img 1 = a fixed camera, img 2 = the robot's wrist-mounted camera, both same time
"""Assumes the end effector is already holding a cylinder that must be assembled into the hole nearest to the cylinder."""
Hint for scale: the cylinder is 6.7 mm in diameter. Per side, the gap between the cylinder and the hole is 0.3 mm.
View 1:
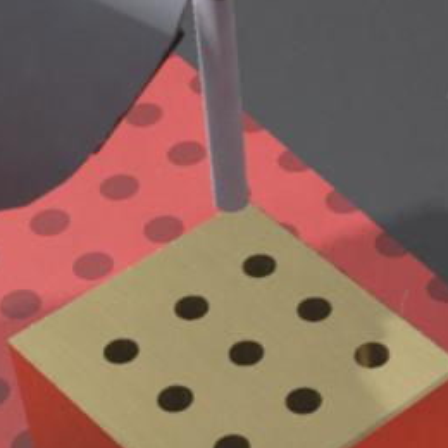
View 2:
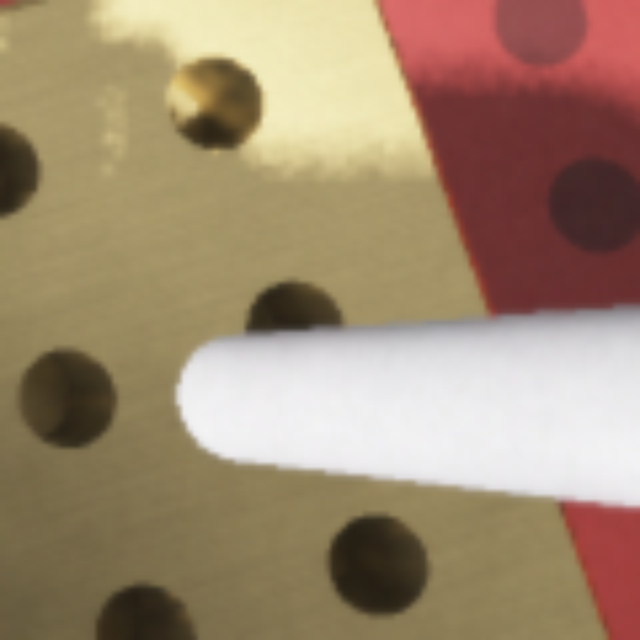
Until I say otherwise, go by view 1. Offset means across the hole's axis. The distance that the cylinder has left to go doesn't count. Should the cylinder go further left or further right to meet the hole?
left
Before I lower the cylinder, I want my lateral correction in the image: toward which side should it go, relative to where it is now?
The left.
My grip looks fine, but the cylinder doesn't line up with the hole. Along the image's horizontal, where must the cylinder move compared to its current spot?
To the left of it.
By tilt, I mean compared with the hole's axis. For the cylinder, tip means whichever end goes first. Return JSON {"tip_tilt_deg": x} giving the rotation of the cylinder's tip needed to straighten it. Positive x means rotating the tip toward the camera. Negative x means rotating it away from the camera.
{"tip_tilt_deg": 2}
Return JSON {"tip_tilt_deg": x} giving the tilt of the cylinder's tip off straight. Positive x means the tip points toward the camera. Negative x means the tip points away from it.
{"tip_tilt_deg": -2}
